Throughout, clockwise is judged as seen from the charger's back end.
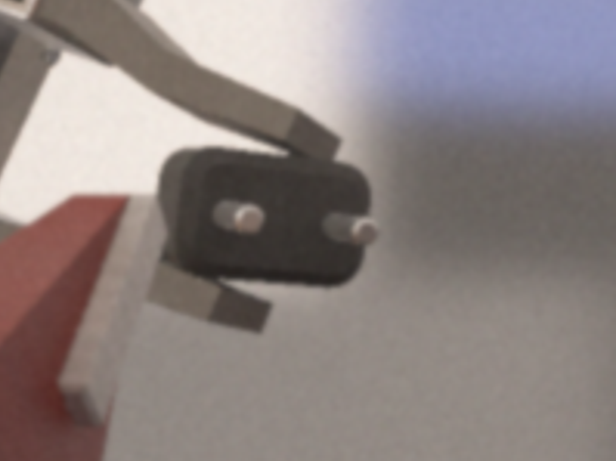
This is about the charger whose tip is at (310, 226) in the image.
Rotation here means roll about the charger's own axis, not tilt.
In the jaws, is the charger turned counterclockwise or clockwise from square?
clockwise
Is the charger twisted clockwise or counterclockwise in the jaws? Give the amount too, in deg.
clockwise, 16 degrees
